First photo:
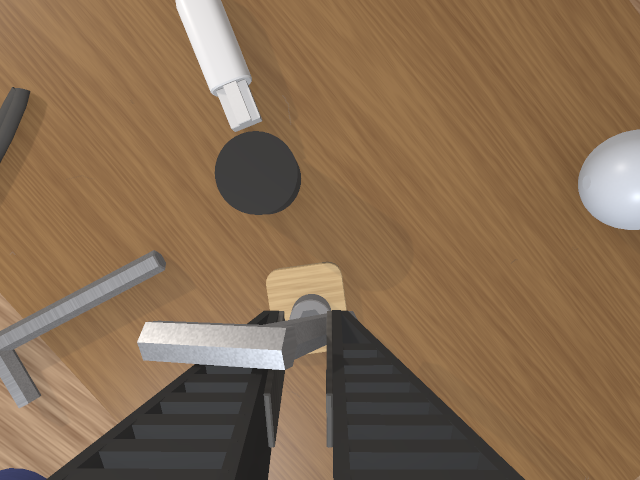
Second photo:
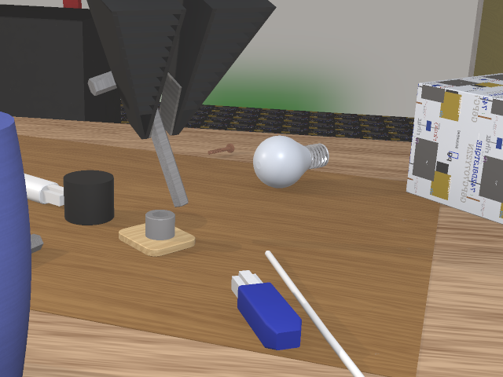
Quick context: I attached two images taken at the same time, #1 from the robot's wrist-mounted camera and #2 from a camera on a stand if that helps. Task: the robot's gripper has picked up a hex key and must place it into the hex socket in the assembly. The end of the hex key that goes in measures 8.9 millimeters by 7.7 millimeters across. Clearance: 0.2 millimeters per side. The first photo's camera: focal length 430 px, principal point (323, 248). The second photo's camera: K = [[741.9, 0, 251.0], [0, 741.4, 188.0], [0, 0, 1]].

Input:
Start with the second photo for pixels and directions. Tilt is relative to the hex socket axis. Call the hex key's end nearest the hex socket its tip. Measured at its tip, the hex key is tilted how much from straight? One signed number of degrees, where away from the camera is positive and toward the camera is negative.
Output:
-2°
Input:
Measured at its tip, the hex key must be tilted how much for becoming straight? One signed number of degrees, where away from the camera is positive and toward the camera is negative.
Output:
+2°
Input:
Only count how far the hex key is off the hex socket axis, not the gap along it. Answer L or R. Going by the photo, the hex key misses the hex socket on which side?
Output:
R
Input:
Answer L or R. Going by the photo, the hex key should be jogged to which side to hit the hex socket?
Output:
L
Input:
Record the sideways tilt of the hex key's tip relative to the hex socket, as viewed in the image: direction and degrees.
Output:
Right, 18°
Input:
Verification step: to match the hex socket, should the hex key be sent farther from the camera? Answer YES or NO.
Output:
NO
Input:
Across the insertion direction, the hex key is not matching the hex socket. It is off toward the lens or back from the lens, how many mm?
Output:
Back from the lens, 6.9 mm.
